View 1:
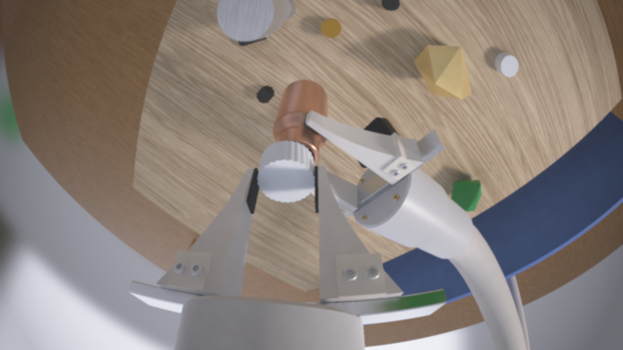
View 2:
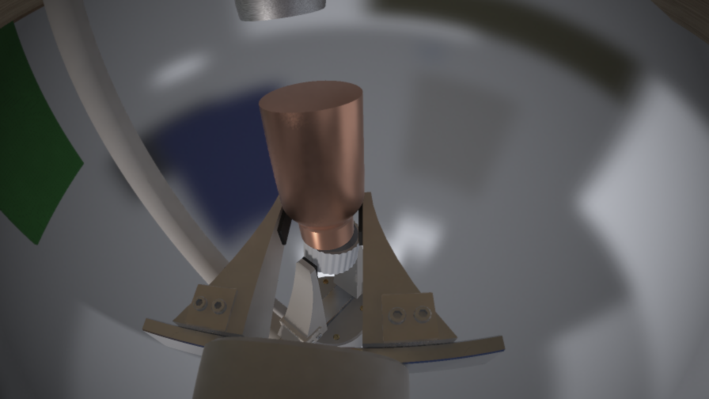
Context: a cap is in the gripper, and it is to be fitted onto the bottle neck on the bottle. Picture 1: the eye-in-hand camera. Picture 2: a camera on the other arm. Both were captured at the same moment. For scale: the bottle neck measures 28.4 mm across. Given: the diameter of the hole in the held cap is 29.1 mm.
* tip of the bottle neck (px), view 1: (296, 157)
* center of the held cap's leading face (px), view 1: (287, 162)
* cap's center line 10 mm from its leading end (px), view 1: (286, 173)
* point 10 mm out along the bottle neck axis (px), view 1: (295, 168)
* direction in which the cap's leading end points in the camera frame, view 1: [-0.05, -0.65, 0.75]
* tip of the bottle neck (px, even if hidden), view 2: (327, 230)
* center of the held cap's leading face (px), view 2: (332, 232)
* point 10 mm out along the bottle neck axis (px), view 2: (329, 243)
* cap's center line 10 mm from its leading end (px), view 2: (331, 243)
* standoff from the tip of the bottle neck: 6.6 mm
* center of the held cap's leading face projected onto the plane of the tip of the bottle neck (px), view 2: (331, 223)
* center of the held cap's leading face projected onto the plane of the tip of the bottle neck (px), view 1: (288, 155)
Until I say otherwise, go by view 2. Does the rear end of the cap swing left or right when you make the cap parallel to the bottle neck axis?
right
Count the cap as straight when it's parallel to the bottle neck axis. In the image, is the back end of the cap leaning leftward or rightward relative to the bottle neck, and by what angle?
Leftward, 9°
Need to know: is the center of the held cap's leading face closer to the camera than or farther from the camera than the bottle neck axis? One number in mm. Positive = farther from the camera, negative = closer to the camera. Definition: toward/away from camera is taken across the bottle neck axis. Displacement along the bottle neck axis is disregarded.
4.9
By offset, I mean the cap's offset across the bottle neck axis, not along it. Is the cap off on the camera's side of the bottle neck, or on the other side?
the other side
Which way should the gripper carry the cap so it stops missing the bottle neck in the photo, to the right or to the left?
It should carry it to the left.
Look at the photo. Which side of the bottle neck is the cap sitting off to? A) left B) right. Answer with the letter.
B
